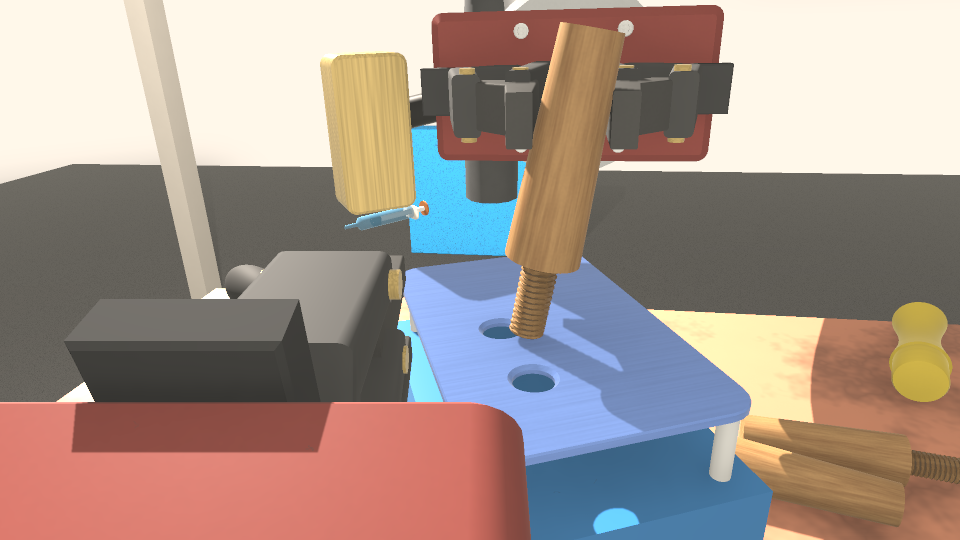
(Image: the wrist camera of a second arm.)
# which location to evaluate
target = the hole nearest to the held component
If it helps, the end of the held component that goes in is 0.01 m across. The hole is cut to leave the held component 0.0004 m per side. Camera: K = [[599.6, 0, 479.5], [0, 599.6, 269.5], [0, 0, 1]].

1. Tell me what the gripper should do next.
Swing the held component's back end 11 degrees left, pivoting on its leading end. Move the held component 7.1 mm left and 4.8 mm farther from the camera. Then guide it straight in.
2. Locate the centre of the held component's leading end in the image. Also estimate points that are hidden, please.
[526, 331]
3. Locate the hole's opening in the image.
[500, 328]
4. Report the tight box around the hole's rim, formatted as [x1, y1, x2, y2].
[482, 319, 519, 337]
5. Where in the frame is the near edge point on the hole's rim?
[500, 337]
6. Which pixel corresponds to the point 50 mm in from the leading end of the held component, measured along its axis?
[565, 153]
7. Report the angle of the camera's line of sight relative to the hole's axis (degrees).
62 degrees
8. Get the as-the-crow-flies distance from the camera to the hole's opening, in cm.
17.3 cm
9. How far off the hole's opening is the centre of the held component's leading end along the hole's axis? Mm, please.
1.6 mm
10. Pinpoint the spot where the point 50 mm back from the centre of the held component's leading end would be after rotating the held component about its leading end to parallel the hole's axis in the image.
[527, 150]
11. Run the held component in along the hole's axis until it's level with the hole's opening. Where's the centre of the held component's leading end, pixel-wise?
[526, 336]
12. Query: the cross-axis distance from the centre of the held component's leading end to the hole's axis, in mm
8.6 mm
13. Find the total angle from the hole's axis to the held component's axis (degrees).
11 degrees
